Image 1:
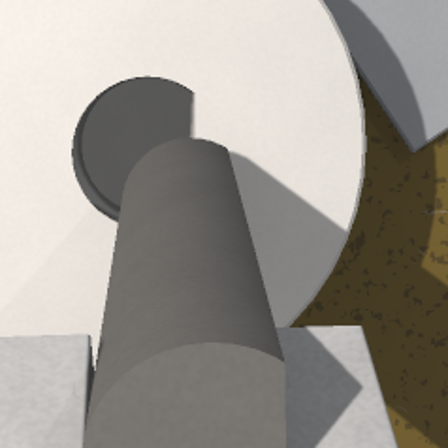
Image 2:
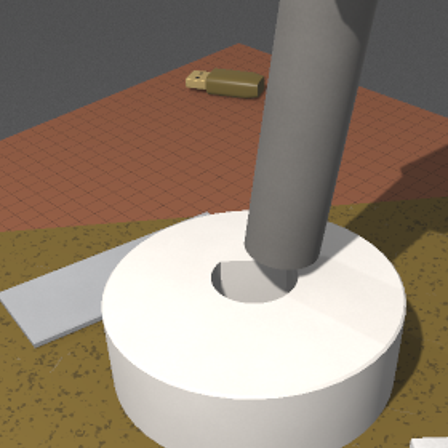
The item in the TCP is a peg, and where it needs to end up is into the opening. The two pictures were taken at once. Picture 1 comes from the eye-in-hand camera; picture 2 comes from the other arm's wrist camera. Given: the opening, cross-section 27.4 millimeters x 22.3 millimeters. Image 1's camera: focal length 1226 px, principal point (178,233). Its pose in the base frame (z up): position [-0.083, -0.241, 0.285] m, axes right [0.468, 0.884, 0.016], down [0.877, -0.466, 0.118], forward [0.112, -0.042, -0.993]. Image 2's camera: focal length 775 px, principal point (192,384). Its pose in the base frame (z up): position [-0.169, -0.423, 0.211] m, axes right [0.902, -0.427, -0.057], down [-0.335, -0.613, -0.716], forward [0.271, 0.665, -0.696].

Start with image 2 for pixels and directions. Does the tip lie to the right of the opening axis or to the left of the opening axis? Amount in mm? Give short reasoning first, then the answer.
Tip at (282,246), opening at (254,276)
Gap along the axis ≈ 5.7 mm
Pushed straight in, it lands at (281,261)
Its miss has a component of 27.1 px right
Scale that way ≈ 3.16 px/mm
Offset = 27.1 / 3.16 = 8.6 mm
So: 8.6 mm right

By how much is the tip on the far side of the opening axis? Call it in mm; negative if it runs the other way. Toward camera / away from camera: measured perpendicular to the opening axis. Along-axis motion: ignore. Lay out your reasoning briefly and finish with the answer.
Tip at (282,246), opening at (254,276)
Gap along the axis ≈ 5.7 mm
Pushed straight in, it lands at (281,261)
Its miss has a component of 14.4 px to the far side
Scale that way ≈ 1.86 px/mm
Offset = 14.4 / 1.86 = 7.7 mm
So: 7.7
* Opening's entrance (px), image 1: (147,153)
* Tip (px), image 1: (190,205)
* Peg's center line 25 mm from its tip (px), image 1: (193,241)
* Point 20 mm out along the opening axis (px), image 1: (146,159)
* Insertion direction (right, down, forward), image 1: [-0.02, -0.12, 0.99]
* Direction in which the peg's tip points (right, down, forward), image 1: [-0.01, -0.25, 0.97]
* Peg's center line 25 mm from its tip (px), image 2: (295,176)
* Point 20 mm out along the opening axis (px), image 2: (254,221)
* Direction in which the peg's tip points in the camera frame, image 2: [-0.08, 0.71, 0.70]
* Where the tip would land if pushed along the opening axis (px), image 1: (189,202)
